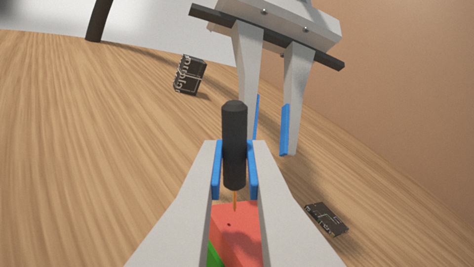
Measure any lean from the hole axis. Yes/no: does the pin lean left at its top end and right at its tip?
yes
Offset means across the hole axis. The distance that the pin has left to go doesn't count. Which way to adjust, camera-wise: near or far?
Far.
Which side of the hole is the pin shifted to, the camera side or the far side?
The camera side, 3.0 mm.
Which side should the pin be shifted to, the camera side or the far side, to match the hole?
The far side, 3.0 mm.
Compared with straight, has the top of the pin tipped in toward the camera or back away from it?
It has tipped 8 degrees in toward the camera.
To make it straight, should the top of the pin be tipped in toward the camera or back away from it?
It should be tipped 8 degrees back away from the camera.
